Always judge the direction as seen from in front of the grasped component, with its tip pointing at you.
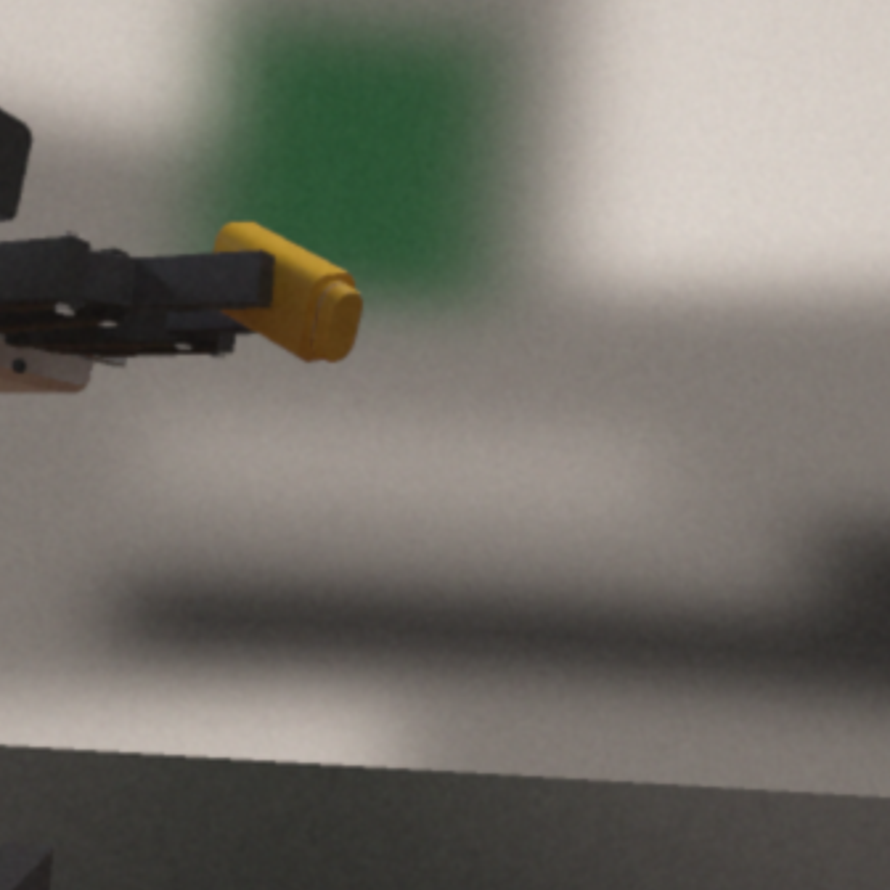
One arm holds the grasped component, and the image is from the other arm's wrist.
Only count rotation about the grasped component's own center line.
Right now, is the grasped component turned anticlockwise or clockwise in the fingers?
Anticlockwise
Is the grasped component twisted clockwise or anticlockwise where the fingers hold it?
Anticlockwise
